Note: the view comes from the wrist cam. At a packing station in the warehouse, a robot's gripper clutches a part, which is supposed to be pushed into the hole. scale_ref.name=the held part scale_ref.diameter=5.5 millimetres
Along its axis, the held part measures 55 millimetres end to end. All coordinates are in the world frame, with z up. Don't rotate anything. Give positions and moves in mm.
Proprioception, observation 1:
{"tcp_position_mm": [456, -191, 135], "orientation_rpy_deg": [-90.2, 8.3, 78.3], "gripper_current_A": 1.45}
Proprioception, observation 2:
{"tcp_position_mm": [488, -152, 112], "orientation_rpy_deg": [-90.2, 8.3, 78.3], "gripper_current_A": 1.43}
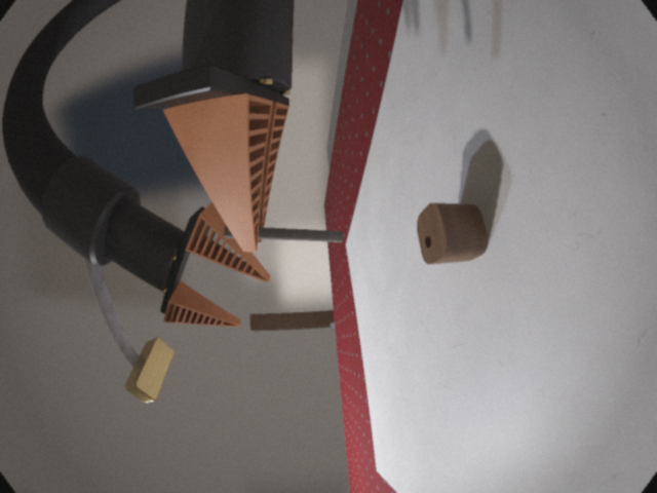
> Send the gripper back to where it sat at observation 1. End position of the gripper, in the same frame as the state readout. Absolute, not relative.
[456, -191, 135]
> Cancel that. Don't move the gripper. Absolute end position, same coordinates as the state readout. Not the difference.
[488, -152, 112]
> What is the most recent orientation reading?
[-90.2, 8.3, 78.3]
